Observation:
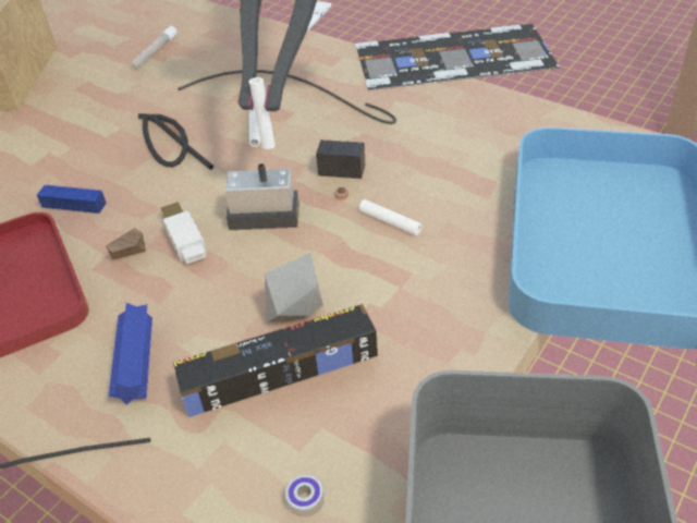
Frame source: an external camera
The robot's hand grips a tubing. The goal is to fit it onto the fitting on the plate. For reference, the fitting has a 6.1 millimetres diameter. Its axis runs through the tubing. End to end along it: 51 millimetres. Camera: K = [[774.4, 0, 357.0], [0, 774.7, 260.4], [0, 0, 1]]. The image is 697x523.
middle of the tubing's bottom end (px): (268, 146)
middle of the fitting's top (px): (261, 165)
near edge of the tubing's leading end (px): (268, 149)
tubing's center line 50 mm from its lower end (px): (256, 82)
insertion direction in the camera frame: [0.05, 0.72, 0.70]
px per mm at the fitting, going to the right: 1.4
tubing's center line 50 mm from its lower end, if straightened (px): (258, 85)
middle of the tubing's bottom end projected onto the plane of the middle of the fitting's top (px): (270, 158)
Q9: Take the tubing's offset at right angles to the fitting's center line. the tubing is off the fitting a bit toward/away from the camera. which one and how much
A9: away, 6.3 mm
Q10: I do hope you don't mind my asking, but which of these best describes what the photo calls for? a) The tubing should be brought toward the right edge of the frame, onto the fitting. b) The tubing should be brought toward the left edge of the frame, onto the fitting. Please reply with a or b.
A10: b
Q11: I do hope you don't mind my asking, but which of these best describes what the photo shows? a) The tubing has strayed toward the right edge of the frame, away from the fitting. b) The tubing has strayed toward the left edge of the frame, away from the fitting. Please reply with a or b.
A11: a
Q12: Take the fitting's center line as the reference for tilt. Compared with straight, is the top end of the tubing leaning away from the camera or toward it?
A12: Away
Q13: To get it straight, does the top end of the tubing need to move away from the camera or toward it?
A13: Toward
